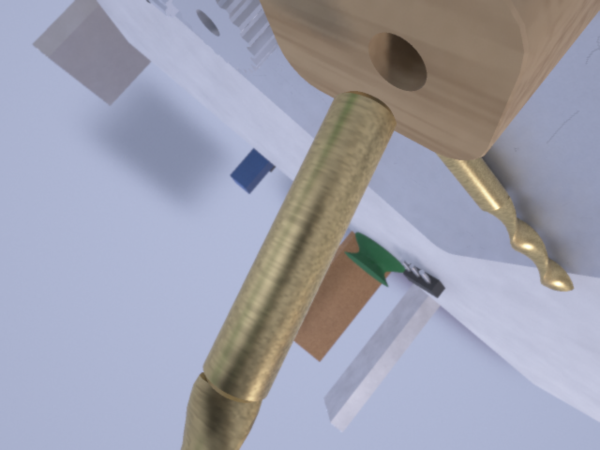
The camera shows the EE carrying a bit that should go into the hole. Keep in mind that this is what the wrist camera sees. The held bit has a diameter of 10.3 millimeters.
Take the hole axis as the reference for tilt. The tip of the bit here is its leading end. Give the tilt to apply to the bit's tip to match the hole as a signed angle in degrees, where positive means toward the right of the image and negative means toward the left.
+14°
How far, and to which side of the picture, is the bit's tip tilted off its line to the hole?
14° to the left
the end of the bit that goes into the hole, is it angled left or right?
left
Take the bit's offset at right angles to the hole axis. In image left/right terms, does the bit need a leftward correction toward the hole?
Yes
